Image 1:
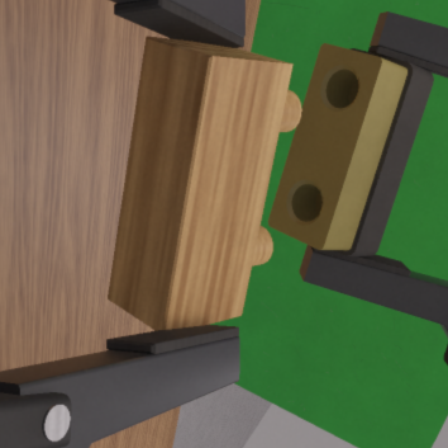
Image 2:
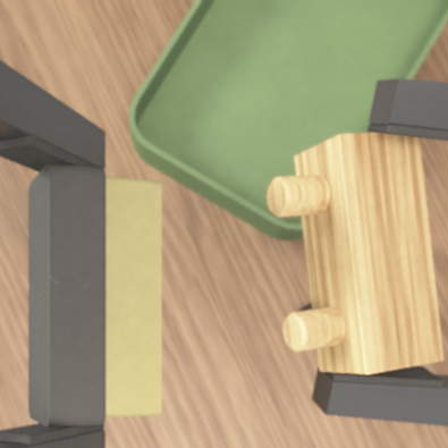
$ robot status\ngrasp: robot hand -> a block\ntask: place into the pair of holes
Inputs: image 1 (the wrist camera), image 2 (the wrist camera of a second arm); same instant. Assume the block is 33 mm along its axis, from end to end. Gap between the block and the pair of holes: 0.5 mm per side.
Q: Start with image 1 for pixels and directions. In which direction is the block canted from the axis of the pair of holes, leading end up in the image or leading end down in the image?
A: Up
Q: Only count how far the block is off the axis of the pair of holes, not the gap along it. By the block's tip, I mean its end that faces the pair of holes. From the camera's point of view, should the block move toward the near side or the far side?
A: Toward the far side.
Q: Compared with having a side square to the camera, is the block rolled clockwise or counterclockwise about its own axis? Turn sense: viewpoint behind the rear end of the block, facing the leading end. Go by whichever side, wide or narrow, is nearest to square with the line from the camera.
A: Clockwise
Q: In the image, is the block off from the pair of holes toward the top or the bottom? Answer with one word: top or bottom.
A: bottom
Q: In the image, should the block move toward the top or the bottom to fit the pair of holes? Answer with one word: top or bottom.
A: top
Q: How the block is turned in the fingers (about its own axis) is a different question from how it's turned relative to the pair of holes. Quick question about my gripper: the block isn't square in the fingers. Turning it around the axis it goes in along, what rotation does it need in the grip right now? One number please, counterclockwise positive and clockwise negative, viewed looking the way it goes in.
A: 19.9°
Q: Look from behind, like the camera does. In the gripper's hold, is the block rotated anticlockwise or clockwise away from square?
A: It's rotated clockwise by 19.9 degrees.
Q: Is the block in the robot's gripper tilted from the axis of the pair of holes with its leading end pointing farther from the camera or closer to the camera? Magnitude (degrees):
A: 0.7° closer
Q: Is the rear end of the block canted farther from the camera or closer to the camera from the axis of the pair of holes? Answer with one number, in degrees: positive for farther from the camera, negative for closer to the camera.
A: 0.7
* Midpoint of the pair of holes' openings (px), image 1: (322,146)
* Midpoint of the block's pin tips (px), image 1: (273,179)
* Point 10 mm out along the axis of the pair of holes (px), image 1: (298,141)
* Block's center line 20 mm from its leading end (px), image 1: (205,184)
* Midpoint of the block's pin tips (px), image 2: (284,265)
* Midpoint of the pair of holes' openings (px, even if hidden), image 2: (145,300)
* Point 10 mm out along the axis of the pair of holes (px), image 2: (186,301)
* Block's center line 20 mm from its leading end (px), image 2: (359,256)
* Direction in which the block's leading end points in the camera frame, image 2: [-0.94, 0.14, -0.32]
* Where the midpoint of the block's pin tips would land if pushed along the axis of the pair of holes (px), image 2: (163,259)
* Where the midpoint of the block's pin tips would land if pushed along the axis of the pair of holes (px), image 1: (346,189)
